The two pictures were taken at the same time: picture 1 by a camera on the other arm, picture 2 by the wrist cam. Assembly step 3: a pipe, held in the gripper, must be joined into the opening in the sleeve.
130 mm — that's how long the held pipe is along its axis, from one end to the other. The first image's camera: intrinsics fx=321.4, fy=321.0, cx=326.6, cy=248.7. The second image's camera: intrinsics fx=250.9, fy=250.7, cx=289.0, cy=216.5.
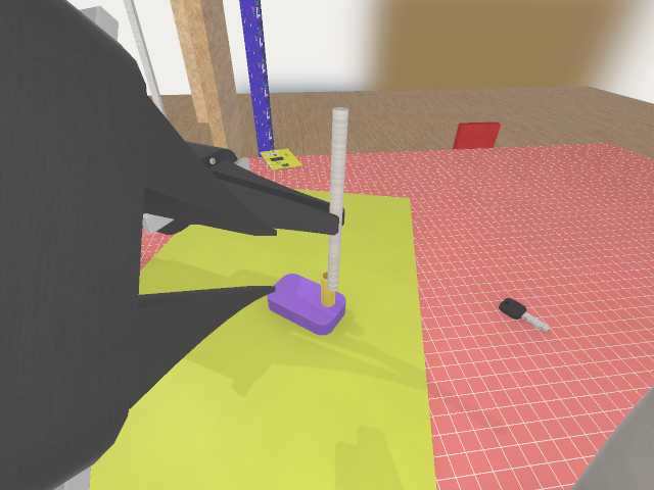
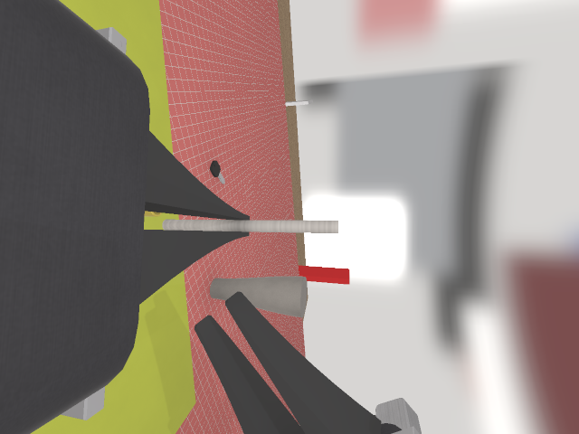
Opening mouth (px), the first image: (328,275)
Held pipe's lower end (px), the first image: (332,287)
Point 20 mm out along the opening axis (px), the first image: (328,256)
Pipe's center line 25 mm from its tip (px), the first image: (333,261)
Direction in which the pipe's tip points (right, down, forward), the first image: [-0.02, 0.80, 0.60]
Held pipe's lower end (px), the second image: (166,224)
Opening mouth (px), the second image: (157,208)
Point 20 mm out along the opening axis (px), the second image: (181,208)
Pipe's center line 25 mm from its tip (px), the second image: (195,225)
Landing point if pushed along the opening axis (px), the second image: (164,224)
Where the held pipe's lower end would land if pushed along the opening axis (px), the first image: (332,288)
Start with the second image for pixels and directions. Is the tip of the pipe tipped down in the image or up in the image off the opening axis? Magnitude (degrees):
Down, 1°
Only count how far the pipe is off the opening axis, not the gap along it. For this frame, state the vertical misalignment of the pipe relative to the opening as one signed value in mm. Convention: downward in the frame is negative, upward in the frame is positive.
-12.4 mm
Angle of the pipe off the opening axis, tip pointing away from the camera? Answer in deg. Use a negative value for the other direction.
0
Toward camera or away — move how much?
8.1 mm toward the camera.
